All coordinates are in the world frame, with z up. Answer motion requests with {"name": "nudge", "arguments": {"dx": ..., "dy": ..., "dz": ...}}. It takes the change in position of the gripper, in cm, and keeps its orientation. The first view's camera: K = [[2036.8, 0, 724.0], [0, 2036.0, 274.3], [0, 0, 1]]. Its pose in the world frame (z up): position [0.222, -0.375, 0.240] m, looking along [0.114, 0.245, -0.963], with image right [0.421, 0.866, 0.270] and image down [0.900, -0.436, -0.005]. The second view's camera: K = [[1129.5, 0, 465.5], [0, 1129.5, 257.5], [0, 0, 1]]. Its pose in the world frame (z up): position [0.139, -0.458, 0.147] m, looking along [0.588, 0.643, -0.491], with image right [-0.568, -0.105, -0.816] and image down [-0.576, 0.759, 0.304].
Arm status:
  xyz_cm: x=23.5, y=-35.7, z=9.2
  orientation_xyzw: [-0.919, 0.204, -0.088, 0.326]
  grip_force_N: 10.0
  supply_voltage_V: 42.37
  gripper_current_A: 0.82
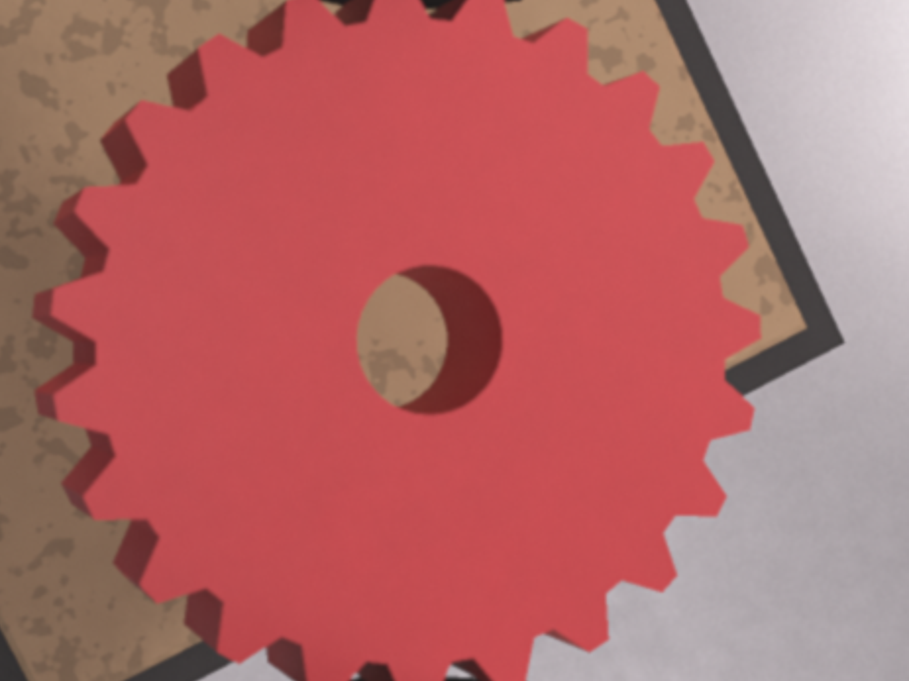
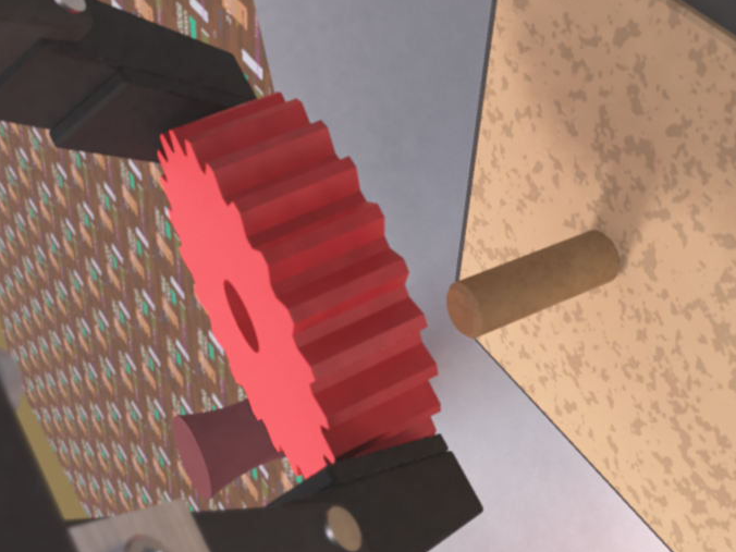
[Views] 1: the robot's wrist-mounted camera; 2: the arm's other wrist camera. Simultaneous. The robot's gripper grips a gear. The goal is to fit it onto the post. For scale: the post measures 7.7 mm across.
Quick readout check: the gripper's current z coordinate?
9.2 cm
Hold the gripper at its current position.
{"name": "nudge", "arguments": {"dx": 0.0, "dy": 0.0, "dz": 0.0}}
